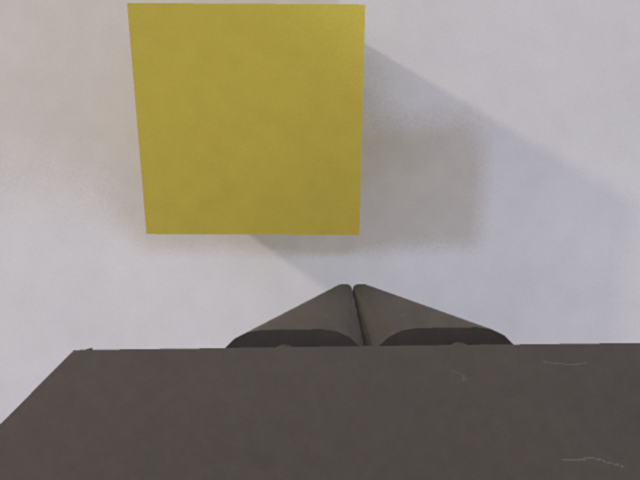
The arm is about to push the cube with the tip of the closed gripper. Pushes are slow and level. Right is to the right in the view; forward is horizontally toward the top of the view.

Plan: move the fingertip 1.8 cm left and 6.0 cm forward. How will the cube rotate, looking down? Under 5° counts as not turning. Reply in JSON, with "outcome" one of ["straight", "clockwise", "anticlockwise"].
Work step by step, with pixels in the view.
The push goes from [352, 299] to [290, 102].
In the view, it goes mostly up.
The center of mass is at [261, 121]. Projected to the push's height, it's at [257, 123].
The push's line passes right of the center of mass.
Pushing up, right of the center of mass, turns it counterclockwise.
Answer: {"outcome": "anticlockwise"}

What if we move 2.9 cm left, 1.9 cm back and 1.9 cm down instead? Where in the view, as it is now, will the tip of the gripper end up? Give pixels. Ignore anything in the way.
[268, 329]

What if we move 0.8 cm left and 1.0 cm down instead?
[325, 288]

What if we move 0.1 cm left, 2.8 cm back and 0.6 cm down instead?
[348, 369]

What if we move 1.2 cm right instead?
[389, 299]
